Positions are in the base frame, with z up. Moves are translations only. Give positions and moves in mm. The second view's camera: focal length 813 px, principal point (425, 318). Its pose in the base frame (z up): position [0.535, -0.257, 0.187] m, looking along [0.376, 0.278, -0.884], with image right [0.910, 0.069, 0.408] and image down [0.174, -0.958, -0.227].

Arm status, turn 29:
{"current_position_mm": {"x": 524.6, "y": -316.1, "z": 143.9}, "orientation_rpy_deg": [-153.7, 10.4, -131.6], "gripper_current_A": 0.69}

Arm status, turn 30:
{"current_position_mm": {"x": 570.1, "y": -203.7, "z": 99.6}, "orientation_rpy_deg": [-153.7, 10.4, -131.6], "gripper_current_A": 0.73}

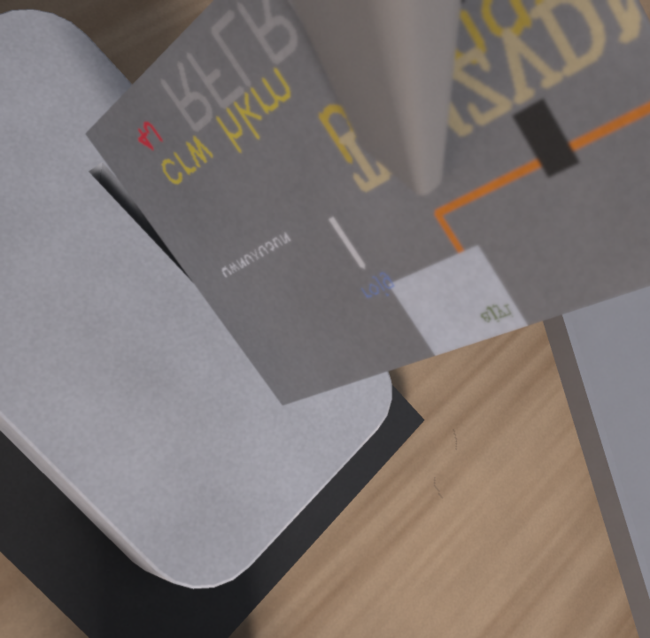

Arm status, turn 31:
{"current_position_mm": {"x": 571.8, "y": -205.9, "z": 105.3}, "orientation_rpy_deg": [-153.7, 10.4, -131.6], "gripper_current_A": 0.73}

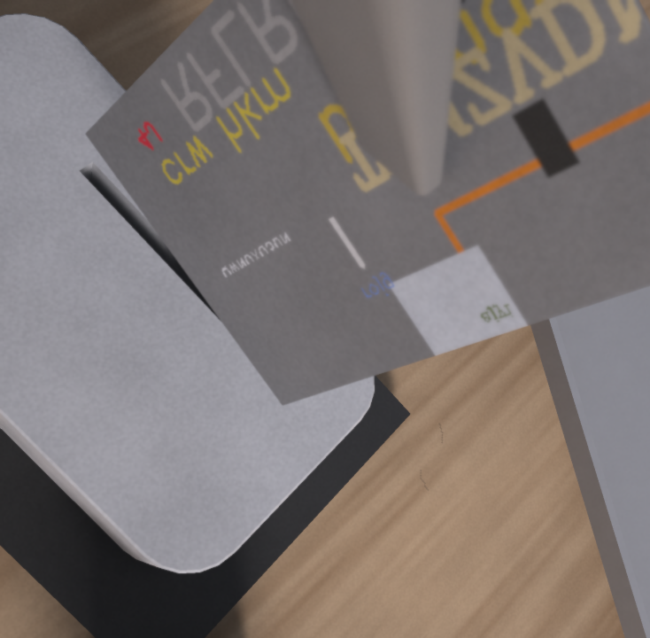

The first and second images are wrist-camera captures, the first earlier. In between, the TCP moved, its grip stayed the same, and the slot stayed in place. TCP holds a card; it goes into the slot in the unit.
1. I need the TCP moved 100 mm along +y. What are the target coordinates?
{"x": 571.8, "y": -105.9, "z": 105.3}

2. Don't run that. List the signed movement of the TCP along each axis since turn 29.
{"x": 47.2, "y": 110.2, "z": -38.6}
